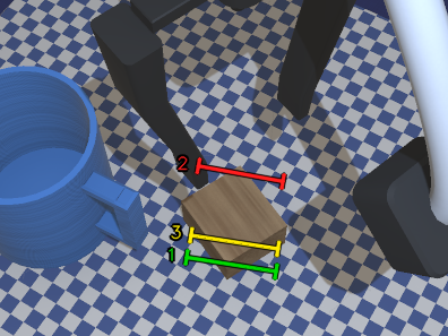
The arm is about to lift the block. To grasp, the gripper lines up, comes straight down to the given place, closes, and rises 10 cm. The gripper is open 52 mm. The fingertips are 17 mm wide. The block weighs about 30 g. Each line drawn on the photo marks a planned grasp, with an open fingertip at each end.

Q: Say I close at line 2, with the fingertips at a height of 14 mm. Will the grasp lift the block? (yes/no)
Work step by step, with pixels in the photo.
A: Open fingertips: [198, 166] and [282, 181]
Way in: clear.
The fingers overlap it by 11 mm from their tips.
They meet a corner or a slope.
That's too steep for friction to hold.
Answer: no
